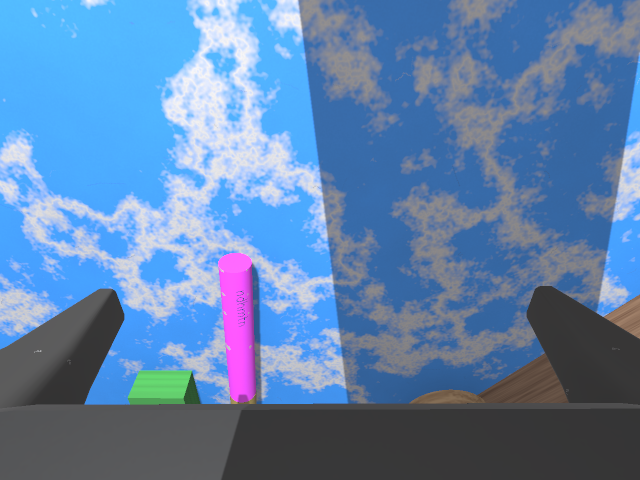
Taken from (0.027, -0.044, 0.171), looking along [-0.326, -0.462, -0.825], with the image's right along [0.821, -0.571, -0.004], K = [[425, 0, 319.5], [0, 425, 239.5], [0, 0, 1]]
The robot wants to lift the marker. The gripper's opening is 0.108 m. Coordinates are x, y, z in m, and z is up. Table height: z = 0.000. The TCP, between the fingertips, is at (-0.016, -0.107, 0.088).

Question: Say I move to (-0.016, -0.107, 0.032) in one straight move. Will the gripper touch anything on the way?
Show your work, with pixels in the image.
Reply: Path of the gripper's tip: (324, 302) to (323, 197)
Height above the table: 0.088 m to 0.032 m
Nothing is in the way.
Answer: No.

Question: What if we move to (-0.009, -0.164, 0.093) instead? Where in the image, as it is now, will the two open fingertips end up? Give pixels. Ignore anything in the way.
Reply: (272, 415) and (621, 414)

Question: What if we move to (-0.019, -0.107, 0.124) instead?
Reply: (40, 433) and (593, 432)

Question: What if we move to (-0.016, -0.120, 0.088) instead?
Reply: (155, 330) and (546, 328)

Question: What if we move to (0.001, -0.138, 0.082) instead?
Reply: (248, 326) and (614, 324)
